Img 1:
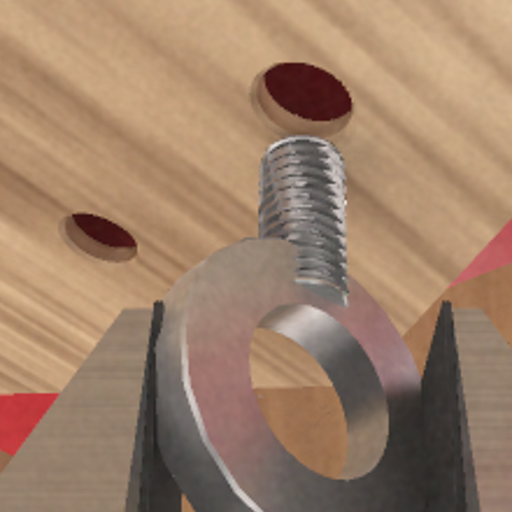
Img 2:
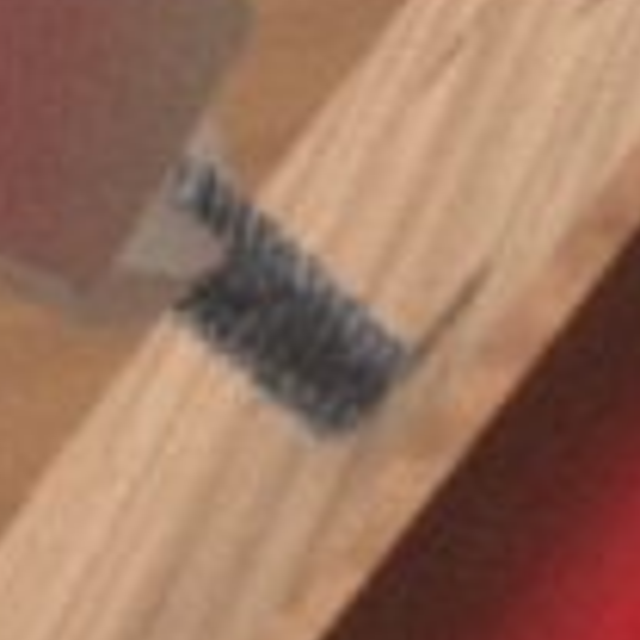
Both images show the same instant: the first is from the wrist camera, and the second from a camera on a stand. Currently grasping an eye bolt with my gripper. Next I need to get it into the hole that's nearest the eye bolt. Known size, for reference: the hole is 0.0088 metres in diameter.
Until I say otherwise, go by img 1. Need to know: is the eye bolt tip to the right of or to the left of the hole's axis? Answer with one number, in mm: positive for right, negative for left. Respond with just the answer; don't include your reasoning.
2
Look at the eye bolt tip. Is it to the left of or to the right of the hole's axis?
right
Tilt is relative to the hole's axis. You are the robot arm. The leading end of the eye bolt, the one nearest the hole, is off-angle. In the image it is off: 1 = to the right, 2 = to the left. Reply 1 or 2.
2
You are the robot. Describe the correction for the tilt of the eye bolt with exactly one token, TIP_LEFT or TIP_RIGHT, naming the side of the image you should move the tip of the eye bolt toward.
TIP_RIGHT
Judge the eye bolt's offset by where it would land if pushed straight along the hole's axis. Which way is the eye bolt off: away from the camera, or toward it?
away
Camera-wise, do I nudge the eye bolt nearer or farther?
nearer
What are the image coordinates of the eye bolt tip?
x=302, y=162
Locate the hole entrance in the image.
x=303, y=105
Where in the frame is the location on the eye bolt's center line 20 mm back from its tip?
x=302, y=345
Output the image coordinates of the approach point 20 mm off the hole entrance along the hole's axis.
x=239, y=283
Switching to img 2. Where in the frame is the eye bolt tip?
x=361, y=392
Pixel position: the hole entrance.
x=438, y=327
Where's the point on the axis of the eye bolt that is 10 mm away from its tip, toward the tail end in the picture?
x=231, y=278
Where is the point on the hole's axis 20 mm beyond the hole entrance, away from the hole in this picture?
x=153, y=105
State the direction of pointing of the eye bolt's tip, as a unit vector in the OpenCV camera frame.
[0.71, 0.64, 0.30]
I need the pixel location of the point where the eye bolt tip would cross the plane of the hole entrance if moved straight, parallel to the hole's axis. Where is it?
x=381, y=408
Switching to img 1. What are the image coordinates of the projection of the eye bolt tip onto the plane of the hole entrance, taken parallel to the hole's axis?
x=305, y=151
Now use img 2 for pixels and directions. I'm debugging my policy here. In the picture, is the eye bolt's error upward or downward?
Downward
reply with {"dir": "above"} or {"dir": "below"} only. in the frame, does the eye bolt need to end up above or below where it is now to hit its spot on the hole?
{"dir": "above"}
